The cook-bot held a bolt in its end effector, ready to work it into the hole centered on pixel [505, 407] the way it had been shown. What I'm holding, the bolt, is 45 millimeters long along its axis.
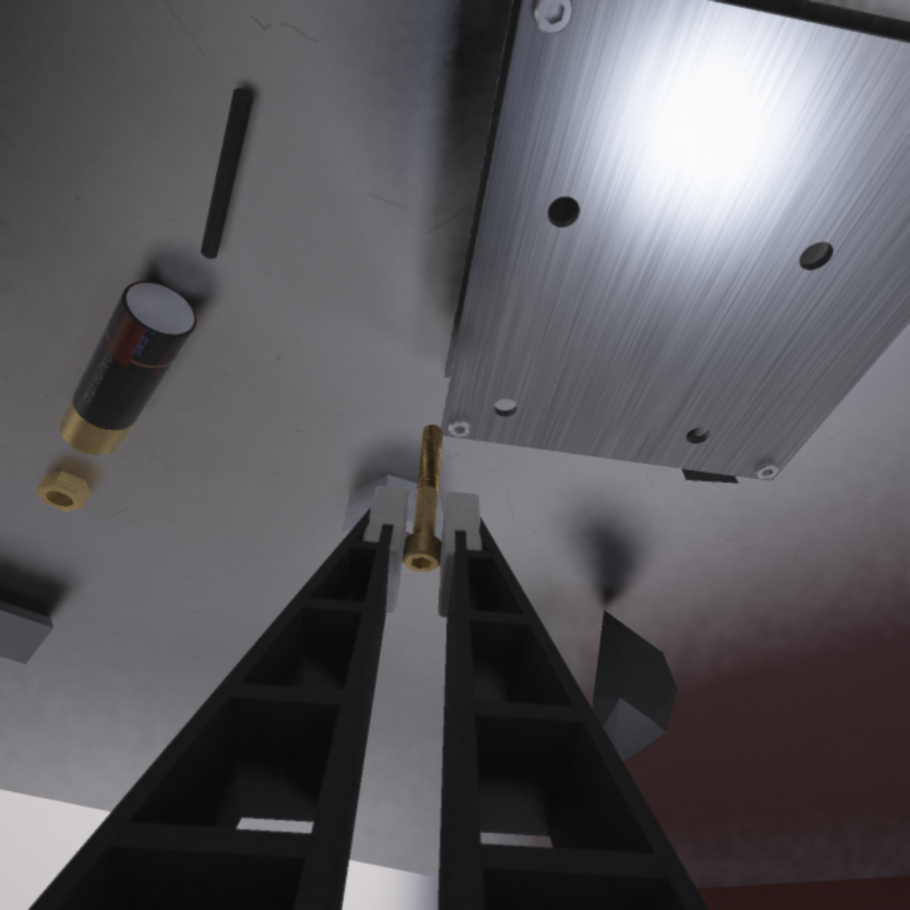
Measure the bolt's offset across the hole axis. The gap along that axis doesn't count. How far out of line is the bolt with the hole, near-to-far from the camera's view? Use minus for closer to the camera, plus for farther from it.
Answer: +5.7 mm

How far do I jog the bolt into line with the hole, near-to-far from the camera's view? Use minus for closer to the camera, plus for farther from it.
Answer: -5.7 mm

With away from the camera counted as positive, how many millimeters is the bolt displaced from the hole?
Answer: 5.7 mm

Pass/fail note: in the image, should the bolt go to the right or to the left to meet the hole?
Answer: To the right

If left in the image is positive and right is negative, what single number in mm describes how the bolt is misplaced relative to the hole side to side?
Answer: +21.0 mm

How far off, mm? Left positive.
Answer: 21.0 mm
